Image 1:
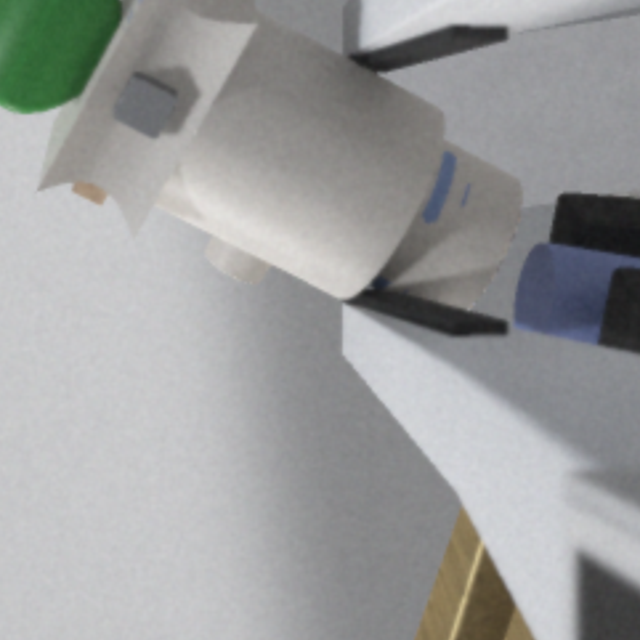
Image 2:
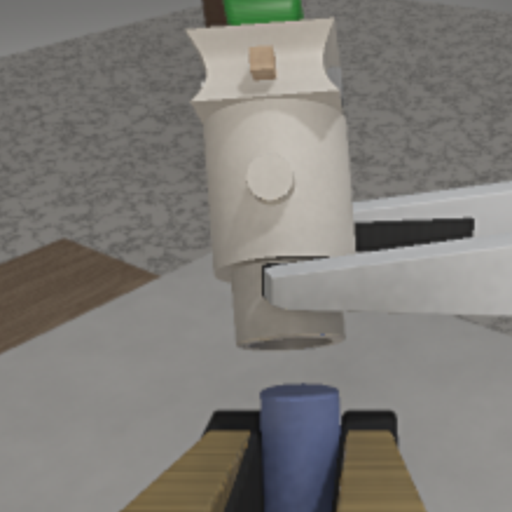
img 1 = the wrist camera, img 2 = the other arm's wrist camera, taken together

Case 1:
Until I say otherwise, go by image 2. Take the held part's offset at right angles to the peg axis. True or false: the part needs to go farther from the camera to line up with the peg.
False

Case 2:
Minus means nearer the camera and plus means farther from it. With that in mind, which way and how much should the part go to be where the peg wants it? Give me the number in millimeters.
-4 mm

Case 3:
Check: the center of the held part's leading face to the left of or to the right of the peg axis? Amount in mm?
left, 1 mm

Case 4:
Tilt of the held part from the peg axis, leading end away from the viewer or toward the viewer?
toward

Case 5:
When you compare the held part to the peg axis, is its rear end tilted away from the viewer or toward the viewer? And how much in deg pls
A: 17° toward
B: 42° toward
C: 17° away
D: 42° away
C

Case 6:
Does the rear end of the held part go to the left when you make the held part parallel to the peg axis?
no
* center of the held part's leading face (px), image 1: [479, 250]
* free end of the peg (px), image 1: [533, 299]
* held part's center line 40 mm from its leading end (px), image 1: [111, 57]
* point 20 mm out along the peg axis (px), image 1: [336, 268]
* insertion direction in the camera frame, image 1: [0.96, 0.16, 0.23]
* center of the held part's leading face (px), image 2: [291, 343]
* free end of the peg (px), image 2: [299, 391]
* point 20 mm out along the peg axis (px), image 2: [296, 247]
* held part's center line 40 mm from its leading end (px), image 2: [271, 66]
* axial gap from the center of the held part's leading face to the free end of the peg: 6 mm
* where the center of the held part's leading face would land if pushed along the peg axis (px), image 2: [292, 386]
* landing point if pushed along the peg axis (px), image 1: [539, 260]

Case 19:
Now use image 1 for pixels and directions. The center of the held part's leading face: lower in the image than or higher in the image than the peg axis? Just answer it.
higher

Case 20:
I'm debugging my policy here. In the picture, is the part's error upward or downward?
Upward
